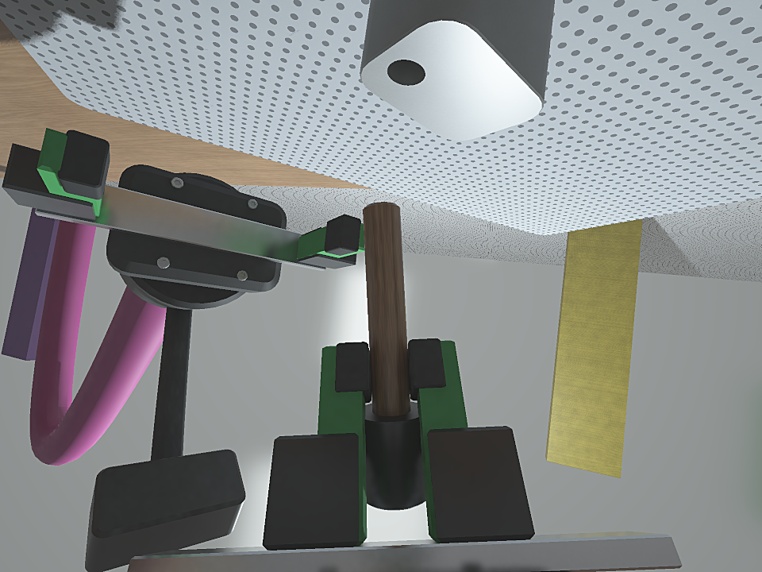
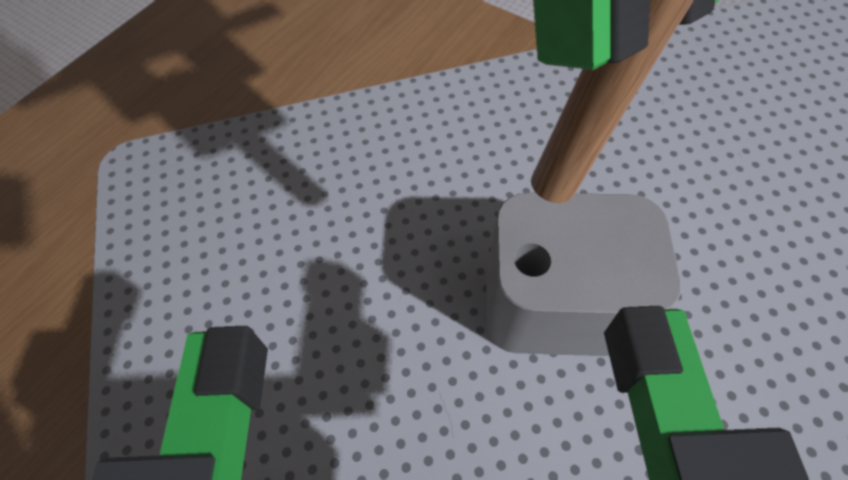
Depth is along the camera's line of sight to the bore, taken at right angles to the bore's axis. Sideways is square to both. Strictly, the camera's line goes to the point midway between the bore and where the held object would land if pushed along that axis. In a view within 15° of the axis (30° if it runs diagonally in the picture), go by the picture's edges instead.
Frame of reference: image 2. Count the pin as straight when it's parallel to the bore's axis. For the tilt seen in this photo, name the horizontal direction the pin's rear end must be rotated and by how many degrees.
Left, 7°
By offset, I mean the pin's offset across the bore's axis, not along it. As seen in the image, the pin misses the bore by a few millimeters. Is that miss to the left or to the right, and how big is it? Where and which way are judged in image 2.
To the left, 2 mm
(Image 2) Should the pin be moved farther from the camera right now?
Yes
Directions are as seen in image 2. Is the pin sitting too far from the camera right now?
No
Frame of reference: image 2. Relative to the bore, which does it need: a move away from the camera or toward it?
away
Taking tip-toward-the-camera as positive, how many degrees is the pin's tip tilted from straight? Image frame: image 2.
9 degrees
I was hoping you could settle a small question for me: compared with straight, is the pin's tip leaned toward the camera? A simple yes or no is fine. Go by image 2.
Yes
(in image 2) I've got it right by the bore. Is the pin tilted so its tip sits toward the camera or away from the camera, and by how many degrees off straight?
Tip toward the camera, 9°
